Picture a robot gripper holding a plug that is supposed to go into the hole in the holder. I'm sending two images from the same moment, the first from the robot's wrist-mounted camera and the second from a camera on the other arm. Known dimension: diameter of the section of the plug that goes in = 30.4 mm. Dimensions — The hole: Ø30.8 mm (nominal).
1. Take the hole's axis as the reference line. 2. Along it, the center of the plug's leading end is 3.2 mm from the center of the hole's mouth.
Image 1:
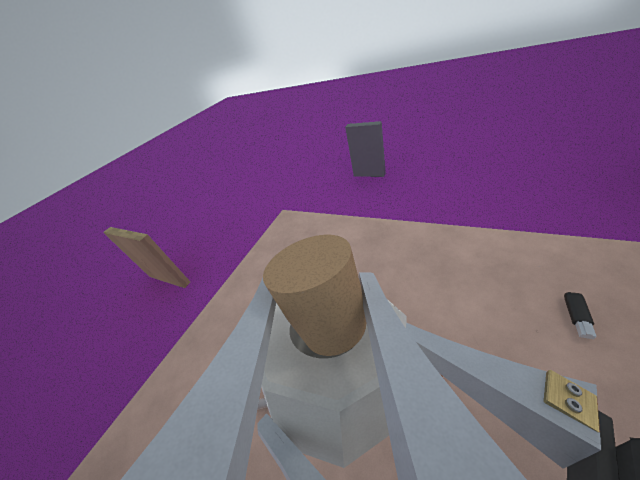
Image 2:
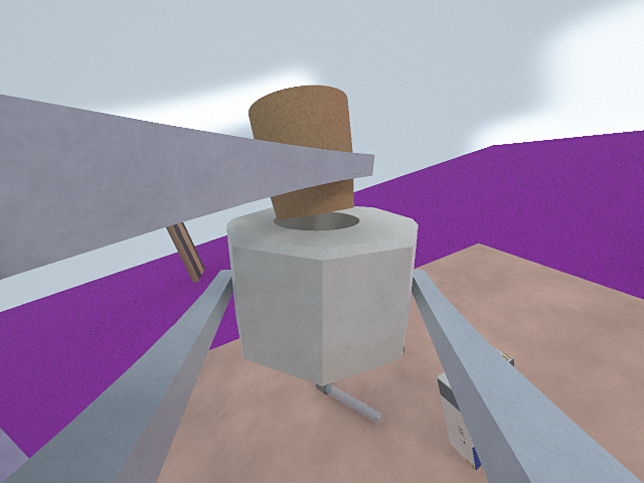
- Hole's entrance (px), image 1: [325, 326]
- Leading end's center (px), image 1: [334, 326]
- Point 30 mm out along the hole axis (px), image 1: [319, 267]
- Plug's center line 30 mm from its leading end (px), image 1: [310, 269]
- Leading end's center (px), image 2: [315, 213]
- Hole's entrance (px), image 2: [316, 219]
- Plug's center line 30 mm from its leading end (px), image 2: [300, 122]
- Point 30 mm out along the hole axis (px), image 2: [316, 130]
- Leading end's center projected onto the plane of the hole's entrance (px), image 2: [315, 222]
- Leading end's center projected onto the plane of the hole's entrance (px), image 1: [335, 332]

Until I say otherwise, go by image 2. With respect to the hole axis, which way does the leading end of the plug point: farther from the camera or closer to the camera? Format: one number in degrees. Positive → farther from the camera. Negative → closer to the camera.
-10

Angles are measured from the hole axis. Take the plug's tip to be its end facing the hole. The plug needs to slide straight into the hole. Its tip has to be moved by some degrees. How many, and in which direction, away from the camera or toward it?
10 degrees, away from the camera.

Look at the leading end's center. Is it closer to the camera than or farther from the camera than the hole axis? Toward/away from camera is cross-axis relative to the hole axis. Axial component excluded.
Closer

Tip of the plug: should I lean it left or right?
Left.

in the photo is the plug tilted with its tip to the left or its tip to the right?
right

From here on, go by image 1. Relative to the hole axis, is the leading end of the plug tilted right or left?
Right

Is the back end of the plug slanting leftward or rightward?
It slants leftward.
